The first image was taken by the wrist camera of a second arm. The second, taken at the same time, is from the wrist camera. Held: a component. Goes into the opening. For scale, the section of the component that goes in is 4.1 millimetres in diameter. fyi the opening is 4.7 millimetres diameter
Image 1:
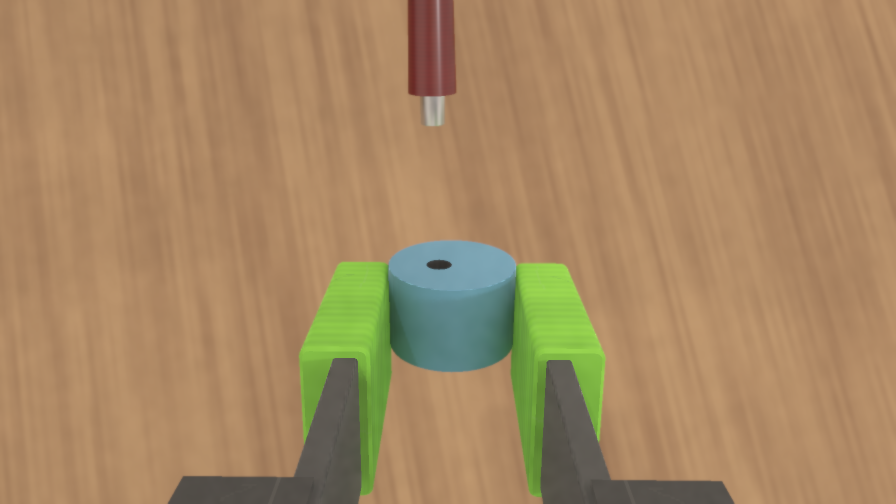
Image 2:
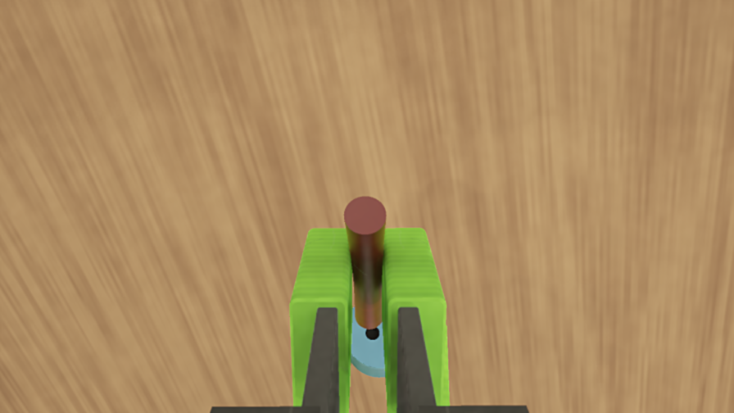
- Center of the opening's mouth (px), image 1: (439, 264)
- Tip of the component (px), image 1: (432, 123)
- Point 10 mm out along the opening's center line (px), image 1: (439, 212)
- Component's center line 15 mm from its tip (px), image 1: (431, 30)
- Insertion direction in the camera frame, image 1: [-0.01, 0.93, 0.38]
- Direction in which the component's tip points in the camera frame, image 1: [0.01, 0.93, 0.36]
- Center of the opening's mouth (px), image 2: (372, 333)
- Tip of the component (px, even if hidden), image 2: (369, 320)
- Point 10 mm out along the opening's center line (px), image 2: (372, 324)
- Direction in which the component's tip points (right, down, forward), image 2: [0.02, 0.45, 0.89]
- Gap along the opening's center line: 26.8 mm
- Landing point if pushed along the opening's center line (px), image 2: (369, 343)
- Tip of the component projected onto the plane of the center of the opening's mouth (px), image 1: (432, 271)
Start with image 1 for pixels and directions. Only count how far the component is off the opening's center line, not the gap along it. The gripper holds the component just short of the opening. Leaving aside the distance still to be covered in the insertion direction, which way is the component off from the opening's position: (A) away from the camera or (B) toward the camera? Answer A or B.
B
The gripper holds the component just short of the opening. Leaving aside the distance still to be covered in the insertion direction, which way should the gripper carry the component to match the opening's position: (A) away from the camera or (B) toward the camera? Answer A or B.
A
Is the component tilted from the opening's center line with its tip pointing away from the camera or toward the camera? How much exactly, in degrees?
Toward, 1 degree
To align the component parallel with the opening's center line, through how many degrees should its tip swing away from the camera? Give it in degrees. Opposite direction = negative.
1
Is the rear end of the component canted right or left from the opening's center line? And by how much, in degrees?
Left, 1 degree
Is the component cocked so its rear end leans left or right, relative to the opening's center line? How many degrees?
Left, 1 degree
